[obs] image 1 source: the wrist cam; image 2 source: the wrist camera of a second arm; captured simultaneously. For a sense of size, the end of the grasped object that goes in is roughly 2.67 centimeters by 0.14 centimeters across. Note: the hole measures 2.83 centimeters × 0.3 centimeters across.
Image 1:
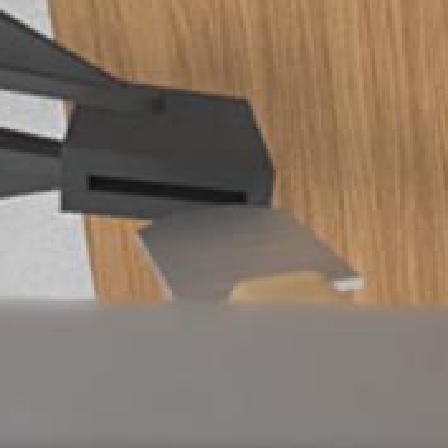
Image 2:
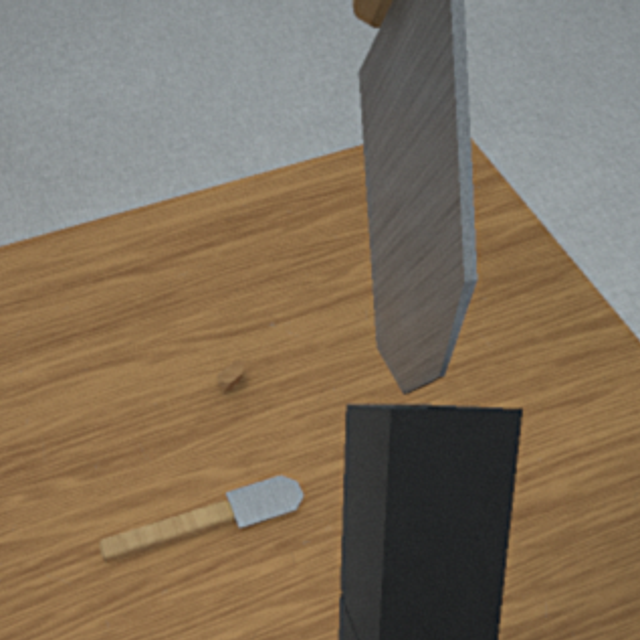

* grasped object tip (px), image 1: (204, 210)
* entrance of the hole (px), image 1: (169, 191)
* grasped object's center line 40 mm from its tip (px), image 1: (267, 287)
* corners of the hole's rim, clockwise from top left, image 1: (87, 174), (248, 192), (246, 207), (87, 190)
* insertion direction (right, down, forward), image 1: [-0.24, -0.47, 0.85]
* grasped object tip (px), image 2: (422, 385)
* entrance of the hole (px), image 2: (414, 406)
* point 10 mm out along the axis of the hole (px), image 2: (420, 313)
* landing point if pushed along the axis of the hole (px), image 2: (421, 405)
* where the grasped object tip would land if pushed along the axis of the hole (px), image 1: (203, 206)
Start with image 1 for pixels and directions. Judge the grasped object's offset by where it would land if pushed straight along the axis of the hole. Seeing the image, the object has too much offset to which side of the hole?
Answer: The right
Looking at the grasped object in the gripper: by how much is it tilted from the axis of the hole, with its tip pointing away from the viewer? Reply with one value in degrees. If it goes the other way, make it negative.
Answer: +3.3
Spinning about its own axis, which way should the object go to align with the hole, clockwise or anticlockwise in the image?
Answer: It should go clockwise.
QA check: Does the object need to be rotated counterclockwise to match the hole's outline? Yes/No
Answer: No
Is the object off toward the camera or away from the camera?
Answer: away from the camera
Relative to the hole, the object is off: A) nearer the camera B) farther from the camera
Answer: B
